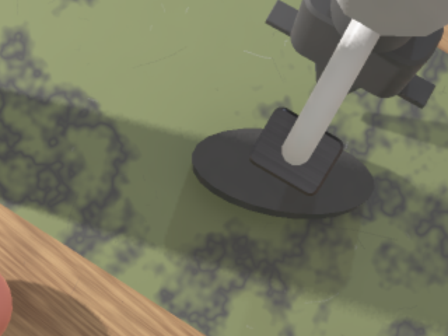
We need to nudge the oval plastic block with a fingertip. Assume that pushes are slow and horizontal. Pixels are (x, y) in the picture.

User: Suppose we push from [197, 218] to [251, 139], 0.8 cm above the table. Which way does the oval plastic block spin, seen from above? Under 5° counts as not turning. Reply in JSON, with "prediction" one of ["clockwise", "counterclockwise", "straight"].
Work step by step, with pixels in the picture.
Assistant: In the picture, it goes mostly up.
The center of mass is at [281, 174].
The push's line passes left of the center of mass.
Pushing up, left of the center of mass, turns it clockwise.
Answer: {"prediction": "clockwise"}
